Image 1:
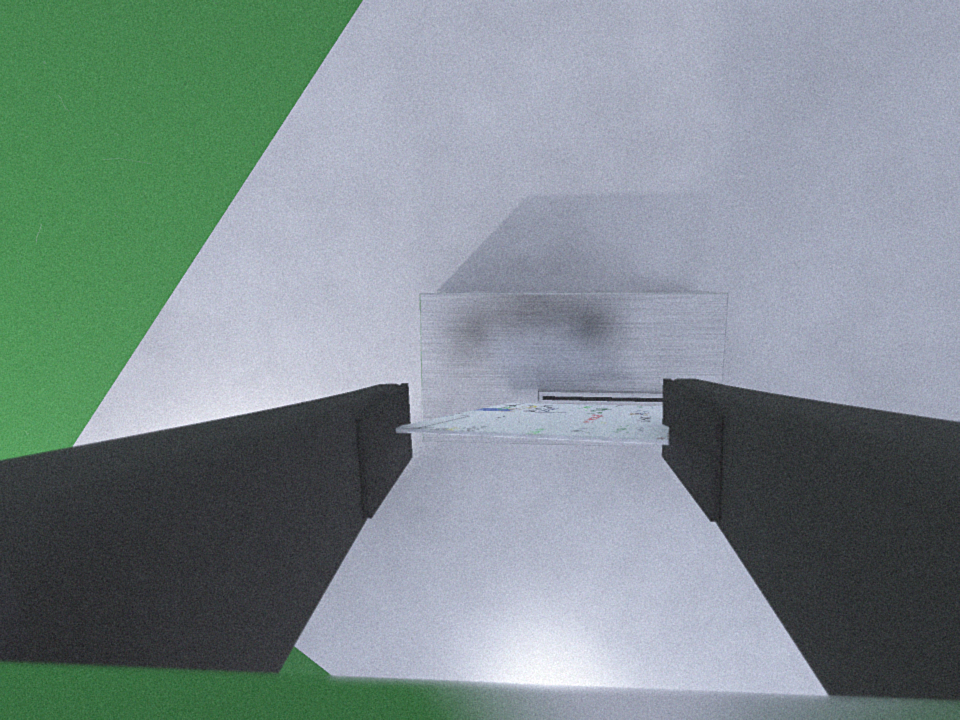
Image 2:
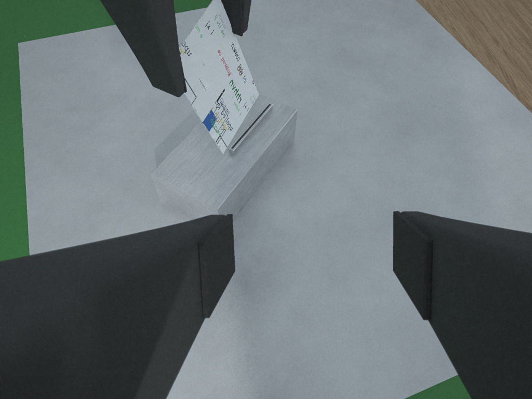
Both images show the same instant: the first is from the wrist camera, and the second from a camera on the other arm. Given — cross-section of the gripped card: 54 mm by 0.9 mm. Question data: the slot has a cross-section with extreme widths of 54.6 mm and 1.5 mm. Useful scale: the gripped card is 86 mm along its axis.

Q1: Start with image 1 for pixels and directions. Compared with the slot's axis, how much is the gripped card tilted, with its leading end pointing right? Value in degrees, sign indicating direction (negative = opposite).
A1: 14
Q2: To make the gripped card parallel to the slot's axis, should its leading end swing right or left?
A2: left
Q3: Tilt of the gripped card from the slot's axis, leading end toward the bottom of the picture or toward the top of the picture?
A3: down
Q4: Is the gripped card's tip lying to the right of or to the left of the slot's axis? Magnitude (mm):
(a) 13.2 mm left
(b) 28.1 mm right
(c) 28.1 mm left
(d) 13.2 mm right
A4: a
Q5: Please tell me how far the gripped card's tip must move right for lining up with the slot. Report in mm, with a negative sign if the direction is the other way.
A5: 13.2
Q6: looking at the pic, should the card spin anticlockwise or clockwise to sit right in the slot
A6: clockwise
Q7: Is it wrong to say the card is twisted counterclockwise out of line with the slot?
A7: No
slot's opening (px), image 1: [618, 399]
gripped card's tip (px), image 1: [584, 405]
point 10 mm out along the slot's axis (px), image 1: [622, 405]
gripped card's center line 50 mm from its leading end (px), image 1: [555, 418]
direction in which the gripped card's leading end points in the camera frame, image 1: [0.34, 0.01, 0.94]
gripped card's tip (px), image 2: [241, 123]
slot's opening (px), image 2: [251, 125]
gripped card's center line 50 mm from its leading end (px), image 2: [216, 75]
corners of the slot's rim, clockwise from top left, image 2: [268, 104], [270, 105], [233, 148], [231, 147]
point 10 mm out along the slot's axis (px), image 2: [251, 115]
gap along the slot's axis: 13.2 mm
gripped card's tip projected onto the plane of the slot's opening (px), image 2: [241, 135]
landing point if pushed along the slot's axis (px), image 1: [581, 397]
